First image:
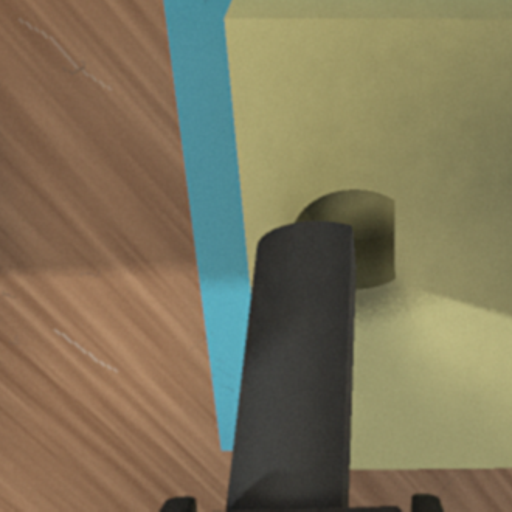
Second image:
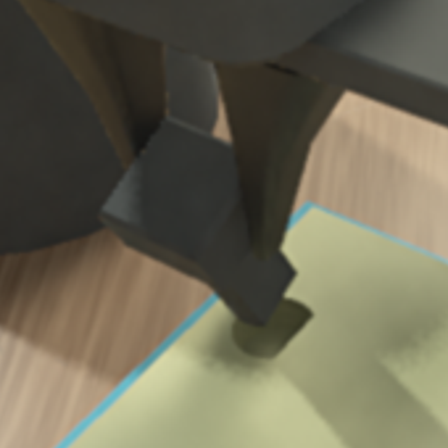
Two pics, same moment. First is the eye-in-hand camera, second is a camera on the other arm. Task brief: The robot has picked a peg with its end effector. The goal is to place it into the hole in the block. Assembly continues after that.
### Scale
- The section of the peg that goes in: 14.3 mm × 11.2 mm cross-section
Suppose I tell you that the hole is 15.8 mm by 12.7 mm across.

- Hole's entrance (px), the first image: x=355, y=240
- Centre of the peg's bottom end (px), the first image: x=319, y=250
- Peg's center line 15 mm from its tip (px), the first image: x=310, y=388
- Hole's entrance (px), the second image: x=274, y=327
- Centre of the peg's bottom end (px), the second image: x=264, y=291
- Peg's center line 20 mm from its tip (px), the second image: x=225, y=242
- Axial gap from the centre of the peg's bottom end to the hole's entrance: 0.0049 m
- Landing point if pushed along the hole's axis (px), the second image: x=267, y=309
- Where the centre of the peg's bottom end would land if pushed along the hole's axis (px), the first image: x=323, y=221
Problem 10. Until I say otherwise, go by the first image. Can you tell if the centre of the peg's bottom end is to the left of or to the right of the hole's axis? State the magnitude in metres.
0.0042 m left
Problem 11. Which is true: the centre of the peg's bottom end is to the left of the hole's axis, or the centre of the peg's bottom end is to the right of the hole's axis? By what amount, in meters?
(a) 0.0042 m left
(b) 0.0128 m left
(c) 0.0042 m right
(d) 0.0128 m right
a
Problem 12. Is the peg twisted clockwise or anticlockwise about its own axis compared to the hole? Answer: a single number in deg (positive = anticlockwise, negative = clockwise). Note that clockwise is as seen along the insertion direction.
0
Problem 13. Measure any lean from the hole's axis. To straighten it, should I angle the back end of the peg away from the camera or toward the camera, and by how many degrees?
Toward the camera, 21 degrees
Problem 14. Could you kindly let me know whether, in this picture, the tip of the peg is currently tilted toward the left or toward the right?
The tip is tilted toward the left.
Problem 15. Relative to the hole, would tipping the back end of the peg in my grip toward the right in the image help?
No
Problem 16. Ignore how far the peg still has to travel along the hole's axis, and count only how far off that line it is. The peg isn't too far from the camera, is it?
No, it isn't.
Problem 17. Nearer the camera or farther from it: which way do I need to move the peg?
Farther from it.
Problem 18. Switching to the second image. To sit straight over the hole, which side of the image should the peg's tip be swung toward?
Left
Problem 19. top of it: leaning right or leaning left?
left
